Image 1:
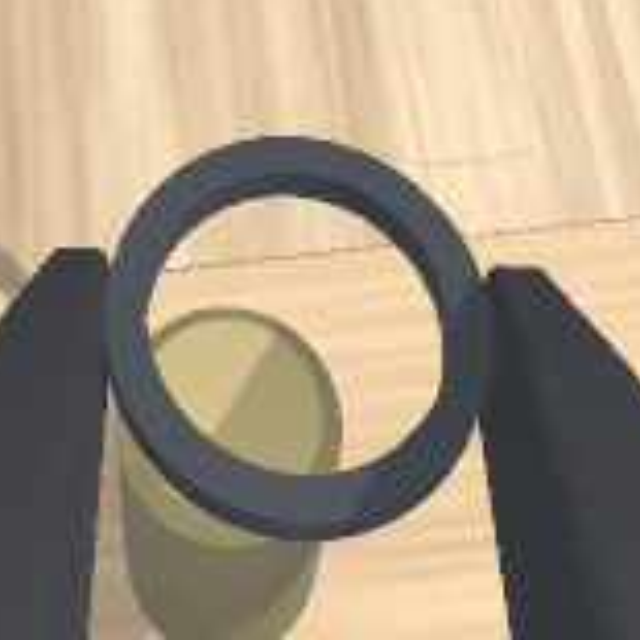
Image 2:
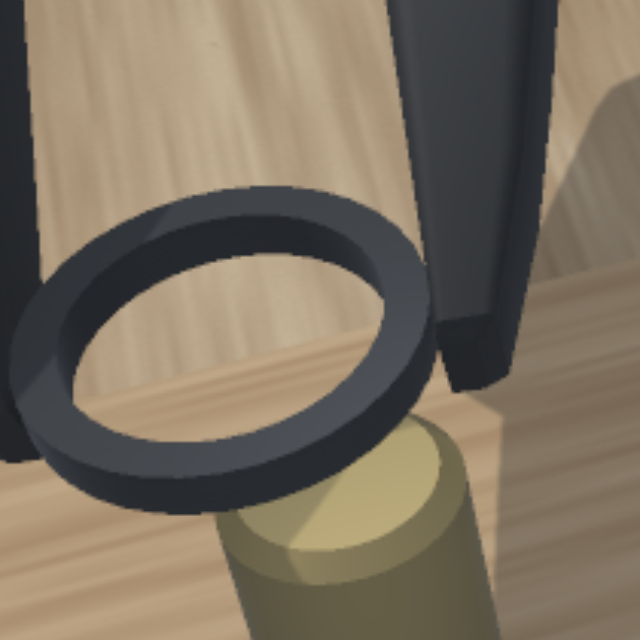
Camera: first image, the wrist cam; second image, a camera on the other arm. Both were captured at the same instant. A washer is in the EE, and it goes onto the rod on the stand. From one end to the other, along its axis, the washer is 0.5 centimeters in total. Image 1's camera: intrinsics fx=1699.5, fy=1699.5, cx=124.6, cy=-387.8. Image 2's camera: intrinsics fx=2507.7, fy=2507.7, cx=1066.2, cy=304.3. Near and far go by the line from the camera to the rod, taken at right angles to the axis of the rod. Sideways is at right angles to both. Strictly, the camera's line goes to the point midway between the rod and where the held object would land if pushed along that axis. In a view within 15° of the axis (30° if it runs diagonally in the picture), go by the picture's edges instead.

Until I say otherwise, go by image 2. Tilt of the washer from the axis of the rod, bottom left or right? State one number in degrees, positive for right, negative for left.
2

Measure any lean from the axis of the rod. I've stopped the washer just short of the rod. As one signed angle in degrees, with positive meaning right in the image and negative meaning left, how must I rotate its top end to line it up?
2°

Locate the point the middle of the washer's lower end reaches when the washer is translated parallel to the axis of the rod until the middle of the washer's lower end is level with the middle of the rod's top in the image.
(274, 498)

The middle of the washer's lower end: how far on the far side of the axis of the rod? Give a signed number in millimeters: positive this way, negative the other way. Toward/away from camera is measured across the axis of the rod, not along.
-0.6

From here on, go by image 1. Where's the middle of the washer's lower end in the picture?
(293, 336)

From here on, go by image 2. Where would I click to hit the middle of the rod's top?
(337, 476)

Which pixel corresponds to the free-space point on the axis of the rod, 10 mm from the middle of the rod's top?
(315, 392)

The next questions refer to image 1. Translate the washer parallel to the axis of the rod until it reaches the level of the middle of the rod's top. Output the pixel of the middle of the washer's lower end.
(285, 400)

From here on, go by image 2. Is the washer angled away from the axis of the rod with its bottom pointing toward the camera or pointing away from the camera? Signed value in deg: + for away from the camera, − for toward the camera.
2

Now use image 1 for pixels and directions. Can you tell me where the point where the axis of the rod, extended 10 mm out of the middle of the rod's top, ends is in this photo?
(230, 374)

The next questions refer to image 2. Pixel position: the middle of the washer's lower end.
(235, 363)

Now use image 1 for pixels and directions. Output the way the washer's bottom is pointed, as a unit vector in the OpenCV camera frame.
[-0.01, 0.71, 0.70]

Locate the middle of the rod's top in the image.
(228, 413)

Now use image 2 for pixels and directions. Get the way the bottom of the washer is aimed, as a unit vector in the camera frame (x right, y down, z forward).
[0.01, 0.71, 0.70]
